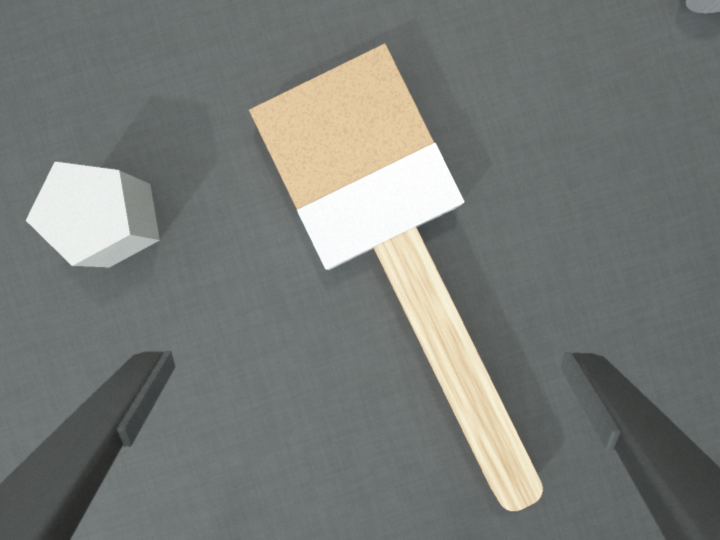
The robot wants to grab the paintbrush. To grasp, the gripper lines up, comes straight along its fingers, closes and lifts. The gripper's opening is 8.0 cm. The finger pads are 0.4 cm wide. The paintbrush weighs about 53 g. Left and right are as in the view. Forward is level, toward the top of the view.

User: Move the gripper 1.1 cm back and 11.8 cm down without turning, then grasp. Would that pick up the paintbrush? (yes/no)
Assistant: no
